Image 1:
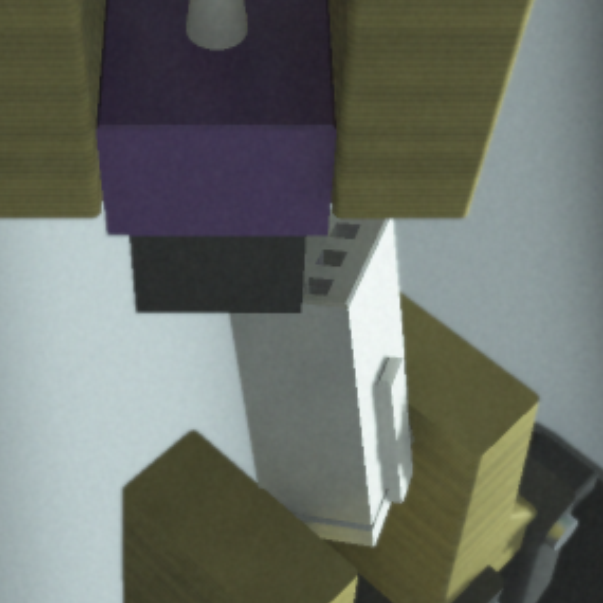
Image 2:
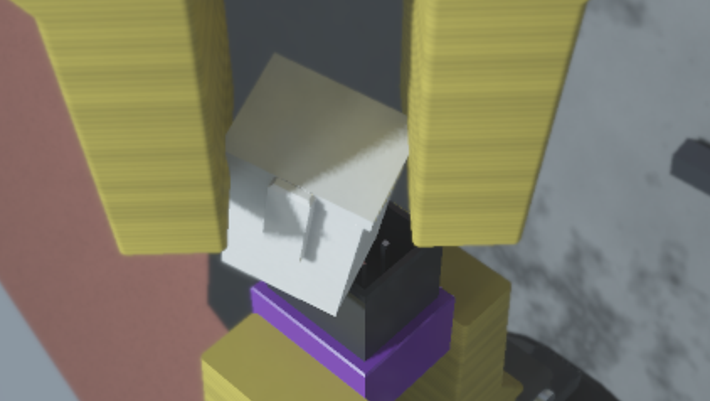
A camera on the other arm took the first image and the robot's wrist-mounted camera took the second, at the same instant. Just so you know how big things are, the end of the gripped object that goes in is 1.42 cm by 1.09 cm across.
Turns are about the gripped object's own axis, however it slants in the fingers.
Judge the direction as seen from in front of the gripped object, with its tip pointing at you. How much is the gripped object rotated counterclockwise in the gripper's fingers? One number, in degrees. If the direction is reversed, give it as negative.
+27
